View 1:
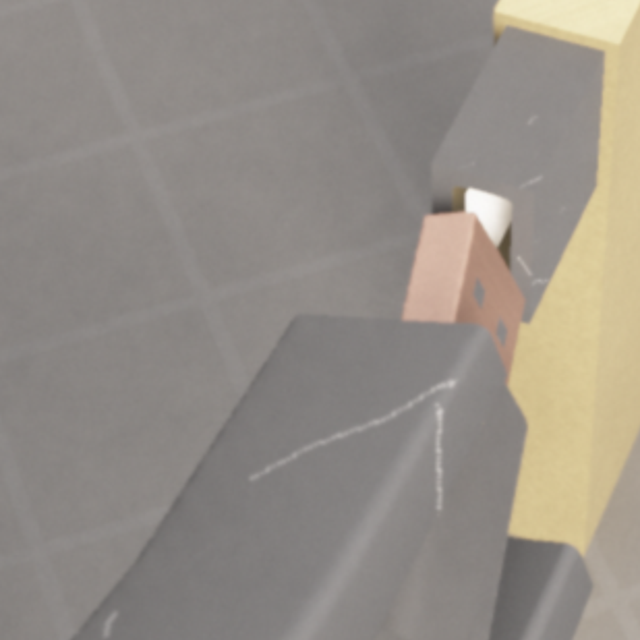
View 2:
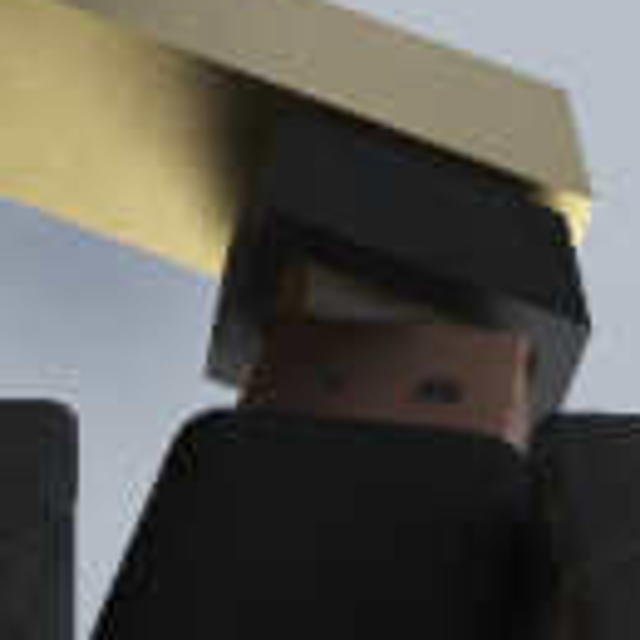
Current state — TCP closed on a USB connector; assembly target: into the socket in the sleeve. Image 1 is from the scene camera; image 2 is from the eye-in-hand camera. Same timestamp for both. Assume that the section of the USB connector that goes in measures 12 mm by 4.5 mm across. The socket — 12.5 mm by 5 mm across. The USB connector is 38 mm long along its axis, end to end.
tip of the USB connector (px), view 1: (476, 257)
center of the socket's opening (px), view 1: (481, 245)
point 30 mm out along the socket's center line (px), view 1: (335, 529)
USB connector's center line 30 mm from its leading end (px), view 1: (407, 580)
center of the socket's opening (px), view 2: (397, 353)
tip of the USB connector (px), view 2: (398, 365)
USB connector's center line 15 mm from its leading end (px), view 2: (343, 554)
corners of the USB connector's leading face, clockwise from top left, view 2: (270, 308), (529, 332), (527, 422), (270, 396)
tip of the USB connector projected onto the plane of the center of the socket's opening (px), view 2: (398, 354)
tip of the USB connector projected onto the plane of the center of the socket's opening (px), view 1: (482, 245)
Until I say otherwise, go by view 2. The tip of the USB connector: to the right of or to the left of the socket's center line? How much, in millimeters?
0.0 mm
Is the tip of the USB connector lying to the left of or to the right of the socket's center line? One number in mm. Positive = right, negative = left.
0.0
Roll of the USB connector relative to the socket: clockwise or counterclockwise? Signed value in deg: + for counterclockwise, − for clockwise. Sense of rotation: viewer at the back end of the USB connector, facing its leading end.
19
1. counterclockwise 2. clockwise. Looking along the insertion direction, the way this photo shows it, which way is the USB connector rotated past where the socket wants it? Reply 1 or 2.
1
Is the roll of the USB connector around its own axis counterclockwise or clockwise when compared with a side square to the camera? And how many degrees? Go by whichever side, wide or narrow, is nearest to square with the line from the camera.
counterclockwise, 14°
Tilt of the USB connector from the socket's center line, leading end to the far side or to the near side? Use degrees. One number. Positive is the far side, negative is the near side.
-9
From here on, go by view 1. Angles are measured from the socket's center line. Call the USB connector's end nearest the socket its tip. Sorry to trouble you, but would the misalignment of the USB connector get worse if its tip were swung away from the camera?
No
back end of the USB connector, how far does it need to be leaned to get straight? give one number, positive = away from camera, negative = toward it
-2°
